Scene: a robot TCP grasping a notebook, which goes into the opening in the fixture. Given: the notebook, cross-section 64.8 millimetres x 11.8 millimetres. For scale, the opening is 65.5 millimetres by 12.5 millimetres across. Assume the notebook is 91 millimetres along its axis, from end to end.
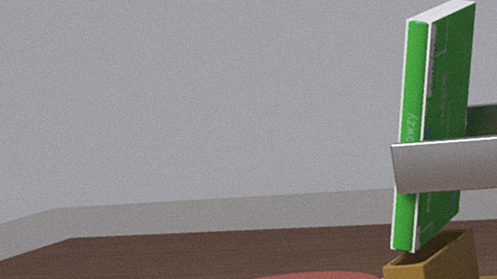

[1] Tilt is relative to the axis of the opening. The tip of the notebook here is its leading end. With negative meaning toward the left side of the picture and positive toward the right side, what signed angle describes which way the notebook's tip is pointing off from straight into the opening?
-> -11.7°

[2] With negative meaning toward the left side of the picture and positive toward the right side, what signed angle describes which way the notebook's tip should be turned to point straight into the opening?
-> +11.7°

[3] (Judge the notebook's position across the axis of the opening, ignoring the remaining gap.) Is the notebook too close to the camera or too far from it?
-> Too far

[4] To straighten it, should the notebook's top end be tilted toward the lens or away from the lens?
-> Away from the lens, 8.1 degrees.

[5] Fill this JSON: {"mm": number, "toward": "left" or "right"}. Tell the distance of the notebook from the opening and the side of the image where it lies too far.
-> {"mm": 1, "toward": "left"}
